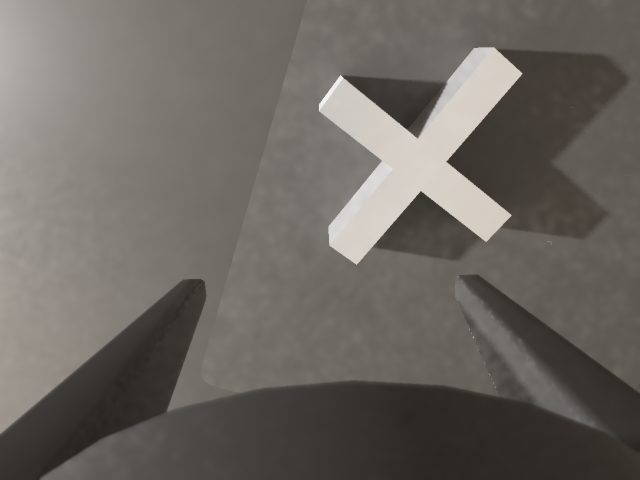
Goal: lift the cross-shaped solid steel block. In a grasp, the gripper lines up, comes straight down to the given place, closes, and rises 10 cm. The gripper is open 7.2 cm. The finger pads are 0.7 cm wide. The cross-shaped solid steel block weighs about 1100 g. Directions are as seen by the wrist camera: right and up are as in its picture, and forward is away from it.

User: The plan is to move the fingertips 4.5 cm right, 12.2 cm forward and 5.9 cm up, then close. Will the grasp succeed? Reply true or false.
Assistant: true

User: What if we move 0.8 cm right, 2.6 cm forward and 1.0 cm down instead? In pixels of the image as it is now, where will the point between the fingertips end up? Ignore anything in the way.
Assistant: (352, 309)

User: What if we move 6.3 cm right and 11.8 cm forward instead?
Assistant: (442, 265)

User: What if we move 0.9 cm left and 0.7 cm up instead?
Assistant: (298, 262)

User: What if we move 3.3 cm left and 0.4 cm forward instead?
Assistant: (219, 285)

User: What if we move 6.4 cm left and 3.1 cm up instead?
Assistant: (107, 180)

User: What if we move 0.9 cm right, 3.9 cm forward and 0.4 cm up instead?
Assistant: (353, 265)

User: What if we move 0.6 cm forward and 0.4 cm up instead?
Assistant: (329, 272)

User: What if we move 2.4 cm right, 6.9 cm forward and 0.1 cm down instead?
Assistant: (381, 273)
